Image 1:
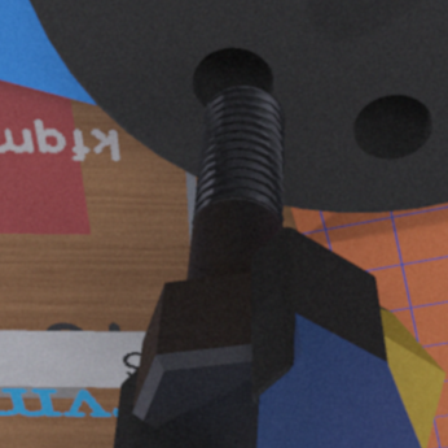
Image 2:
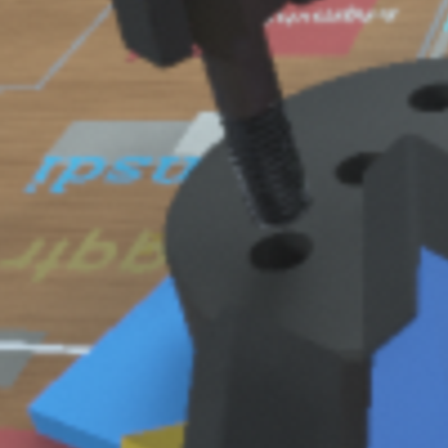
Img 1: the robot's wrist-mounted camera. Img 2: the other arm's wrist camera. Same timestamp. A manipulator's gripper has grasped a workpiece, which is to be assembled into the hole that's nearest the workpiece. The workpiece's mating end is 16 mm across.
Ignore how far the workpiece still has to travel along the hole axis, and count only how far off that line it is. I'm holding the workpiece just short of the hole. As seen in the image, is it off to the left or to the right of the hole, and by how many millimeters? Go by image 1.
To the right, 2.3 mm

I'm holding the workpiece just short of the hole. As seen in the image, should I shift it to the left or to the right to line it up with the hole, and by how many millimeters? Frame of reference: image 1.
To the left, 2.3 mm

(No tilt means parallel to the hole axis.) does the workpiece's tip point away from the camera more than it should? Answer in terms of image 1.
no

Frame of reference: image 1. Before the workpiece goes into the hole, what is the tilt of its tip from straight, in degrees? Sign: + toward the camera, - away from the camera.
+2°

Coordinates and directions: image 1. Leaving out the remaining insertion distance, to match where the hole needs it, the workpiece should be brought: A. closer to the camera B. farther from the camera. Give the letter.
B

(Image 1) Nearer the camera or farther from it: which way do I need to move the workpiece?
Farther from it.
